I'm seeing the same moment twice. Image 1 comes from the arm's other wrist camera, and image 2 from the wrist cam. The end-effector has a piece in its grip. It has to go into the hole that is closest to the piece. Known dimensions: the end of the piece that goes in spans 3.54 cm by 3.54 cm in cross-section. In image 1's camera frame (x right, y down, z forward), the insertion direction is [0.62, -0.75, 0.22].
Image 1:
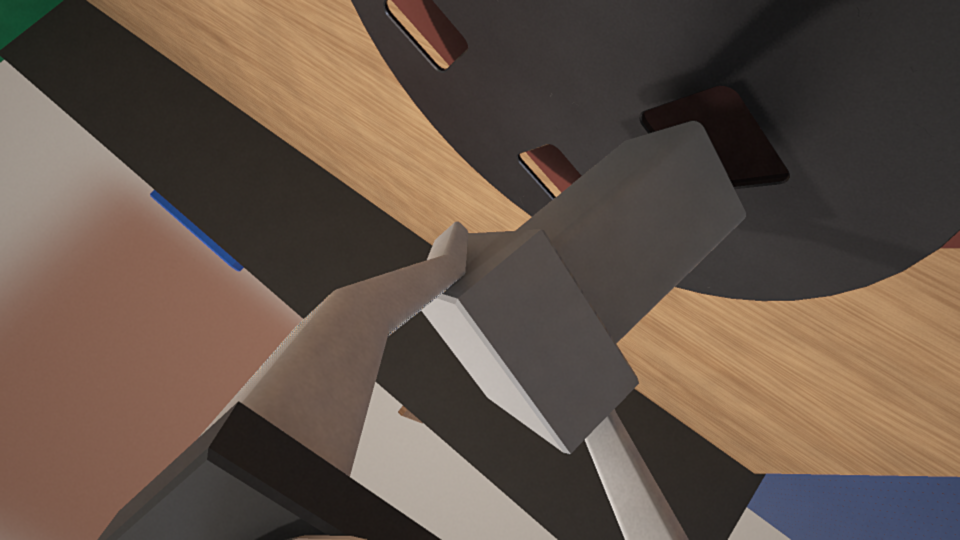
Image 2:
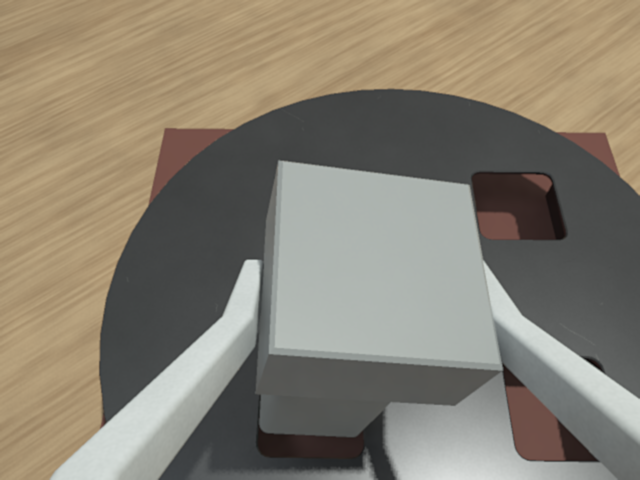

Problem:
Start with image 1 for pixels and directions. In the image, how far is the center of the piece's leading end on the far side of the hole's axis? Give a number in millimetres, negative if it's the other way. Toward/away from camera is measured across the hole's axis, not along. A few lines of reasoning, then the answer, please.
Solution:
Image 1: tip at (680, 178), hole at (709, 146)
Image 2: tip at (311, 384), hole at (311, 402)
Let g be the gap along the axis, d the offset away from image 1's camera, and s the offset to the right in image 1
s ≈ -1.3 mm
In image 1 it looks 12.7 mm out along the axis: 0.79 g + 0.62 d = 12.7
In image 2 it looks 6.4 mm out along the axis: 0.28 g + 0.84 d - 0.46 s = 6.4
Solving: g = 14.4 mm, d = 2.1 mm
Answer: 2.1
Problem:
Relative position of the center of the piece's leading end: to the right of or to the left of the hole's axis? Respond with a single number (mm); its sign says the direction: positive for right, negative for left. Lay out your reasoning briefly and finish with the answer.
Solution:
Tip at (680, 178), hole at (709, 146)
Gap along the axis ≈ 14.6 mm
Pushed straight in, it lands at (703, 147)
Its miss has a component of 4.0 px left
Scale that way ≈ 3.08 px/mm
Offset = 4.0 / 3.08 = 1.3 mm
Answer: -1.3
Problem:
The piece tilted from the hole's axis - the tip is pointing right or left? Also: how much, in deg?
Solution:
Right, 10°
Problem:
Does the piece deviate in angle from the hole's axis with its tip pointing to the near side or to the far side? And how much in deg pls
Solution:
Far side, 6°
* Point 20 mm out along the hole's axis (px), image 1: (677, 189)
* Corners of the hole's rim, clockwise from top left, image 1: (635, 115), (729, 83), (793, 181), (694, 192)
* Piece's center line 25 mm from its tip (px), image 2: (325, 359)
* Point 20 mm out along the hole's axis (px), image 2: (310, 385)
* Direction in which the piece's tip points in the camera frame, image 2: [-0.19, 0.53, 0.83]
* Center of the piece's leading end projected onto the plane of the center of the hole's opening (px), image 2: (311, 396)
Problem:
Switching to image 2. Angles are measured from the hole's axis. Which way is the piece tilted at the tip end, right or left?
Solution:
Left
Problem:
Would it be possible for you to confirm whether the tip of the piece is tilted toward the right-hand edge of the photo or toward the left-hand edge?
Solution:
It is tilted toward the left-hand edge.
